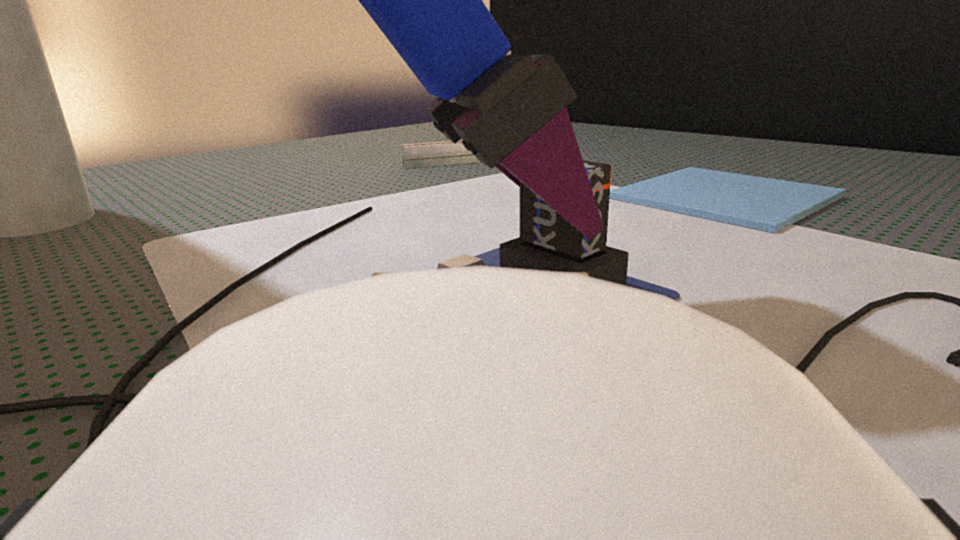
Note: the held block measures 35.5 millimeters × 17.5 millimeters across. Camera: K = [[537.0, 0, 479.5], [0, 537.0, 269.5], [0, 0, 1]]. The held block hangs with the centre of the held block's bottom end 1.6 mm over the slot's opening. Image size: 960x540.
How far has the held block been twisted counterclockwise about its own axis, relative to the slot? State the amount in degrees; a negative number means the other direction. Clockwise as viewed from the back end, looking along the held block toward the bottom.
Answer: 0
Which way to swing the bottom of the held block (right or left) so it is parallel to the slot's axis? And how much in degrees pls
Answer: 0°
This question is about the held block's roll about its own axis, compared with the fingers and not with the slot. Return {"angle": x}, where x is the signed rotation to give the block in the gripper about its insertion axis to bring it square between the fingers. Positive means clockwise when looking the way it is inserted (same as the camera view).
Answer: {"angle": 28}
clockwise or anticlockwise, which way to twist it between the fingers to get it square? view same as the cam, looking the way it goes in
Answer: clockwise
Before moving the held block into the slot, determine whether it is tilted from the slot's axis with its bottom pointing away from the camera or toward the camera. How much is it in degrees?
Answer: 0°
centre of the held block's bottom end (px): (561, 244)
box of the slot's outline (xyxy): [518, 234, 608, 263]
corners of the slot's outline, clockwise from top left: (518, 244), (544, 234), (608, 252), (582, 263)
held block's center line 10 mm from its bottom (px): (562, 223)
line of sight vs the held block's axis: 70°
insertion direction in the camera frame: [0.03, 0.93, 0.38]
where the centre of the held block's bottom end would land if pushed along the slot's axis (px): (561, 248)
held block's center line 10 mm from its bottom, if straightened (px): (562, 223)
